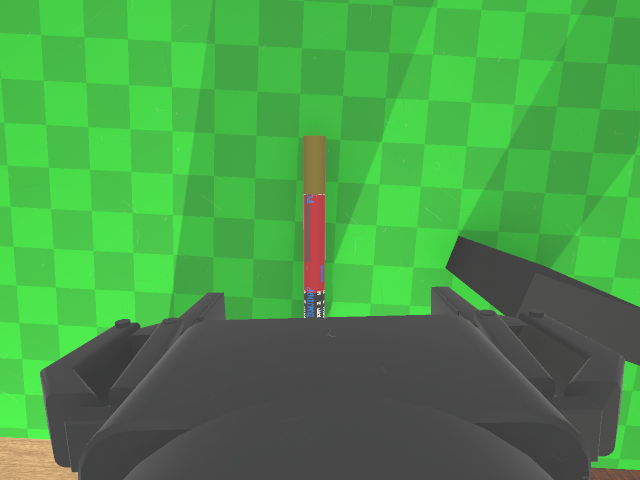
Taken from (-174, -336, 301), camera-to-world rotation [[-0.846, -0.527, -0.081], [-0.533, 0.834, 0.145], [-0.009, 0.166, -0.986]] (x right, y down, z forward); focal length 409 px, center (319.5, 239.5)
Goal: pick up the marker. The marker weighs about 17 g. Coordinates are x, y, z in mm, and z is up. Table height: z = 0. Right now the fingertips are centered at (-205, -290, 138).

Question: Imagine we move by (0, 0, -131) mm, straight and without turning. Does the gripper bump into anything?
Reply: No

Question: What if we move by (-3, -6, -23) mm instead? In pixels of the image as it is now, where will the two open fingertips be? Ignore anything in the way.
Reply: (249, 285) and (431, 280)

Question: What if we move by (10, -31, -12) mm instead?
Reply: (248, 229) and (445, 224)

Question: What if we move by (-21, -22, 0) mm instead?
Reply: (296, 291) and (503, 286)

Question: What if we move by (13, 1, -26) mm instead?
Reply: (213, 279) and (392, 274)

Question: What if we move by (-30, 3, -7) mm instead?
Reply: (285, 344) and (479, 339)

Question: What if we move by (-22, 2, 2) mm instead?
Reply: (267, 341) and (473, 336)

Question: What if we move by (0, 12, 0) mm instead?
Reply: (211, 331) and (414, 326)

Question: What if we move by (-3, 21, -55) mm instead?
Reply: (234, 309) and (388, 305)
